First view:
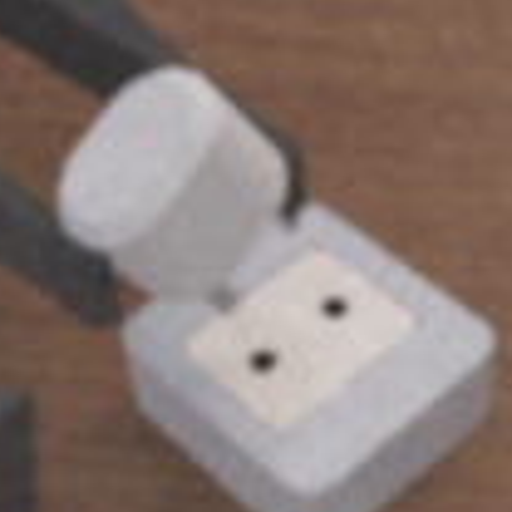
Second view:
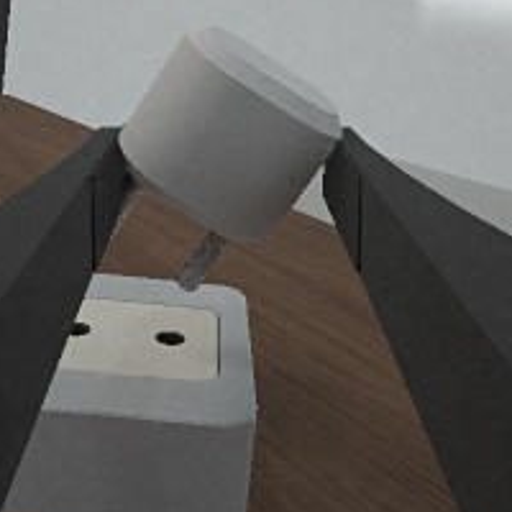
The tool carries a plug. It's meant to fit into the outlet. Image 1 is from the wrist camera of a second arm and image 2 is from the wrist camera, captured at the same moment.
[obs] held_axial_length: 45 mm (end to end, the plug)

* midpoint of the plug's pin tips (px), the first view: (261, 264)
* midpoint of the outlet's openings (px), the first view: (299, 334)
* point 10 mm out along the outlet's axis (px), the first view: (297, 300)
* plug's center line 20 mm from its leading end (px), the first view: (205, 216)
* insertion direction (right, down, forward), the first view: [0.04, 0.70, 0.72]
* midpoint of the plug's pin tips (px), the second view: (142, 260)
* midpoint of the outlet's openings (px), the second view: (123, 333)
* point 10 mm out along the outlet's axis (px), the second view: (127, 284)
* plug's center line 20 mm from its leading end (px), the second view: (199, 177)
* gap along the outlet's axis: 18 mm
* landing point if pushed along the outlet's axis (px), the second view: (134, 350)
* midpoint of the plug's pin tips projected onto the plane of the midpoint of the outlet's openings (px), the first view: (267, 325)

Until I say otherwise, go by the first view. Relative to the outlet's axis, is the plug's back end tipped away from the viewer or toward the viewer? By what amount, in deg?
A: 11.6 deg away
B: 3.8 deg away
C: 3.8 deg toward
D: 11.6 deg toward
D

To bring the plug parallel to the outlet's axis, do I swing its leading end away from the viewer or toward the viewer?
toward

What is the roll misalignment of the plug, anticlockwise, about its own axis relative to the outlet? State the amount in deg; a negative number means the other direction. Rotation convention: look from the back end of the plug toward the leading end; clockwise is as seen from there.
1.2

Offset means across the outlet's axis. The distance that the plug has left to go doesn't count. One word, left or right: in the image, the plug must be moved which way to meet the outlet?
right

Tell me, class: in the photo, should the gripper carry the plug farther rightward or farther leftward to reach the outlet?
It should carry it farther rightward.

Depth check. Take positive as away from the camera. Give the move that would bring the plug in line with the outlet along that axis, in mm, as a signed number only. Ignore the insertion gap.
-3
